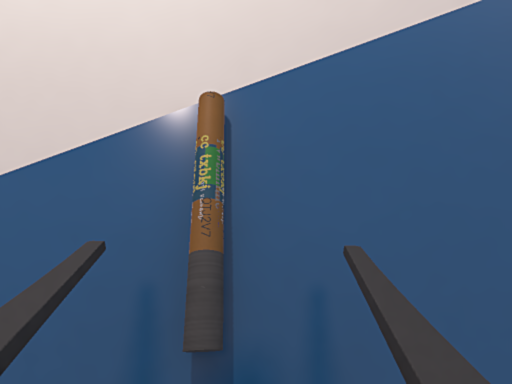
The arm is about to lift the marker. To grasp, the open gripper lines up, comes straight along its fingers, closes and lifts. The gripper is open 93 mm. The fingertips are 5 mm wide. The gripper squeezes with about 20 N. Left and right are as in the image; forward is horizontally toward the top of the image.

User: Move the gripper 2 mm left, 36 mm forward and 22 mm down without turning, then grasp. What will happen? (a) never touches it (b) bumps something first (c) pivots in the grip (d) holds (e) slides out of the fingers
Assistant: d

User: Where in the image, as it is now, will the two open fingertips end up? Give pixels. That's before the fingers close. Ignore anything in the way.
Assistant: (136, 192) and (318, 196)

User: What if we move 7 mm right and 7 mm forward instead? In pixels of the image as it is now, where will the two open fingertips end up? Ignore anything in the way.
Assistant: (127, 228) and (358, 233)
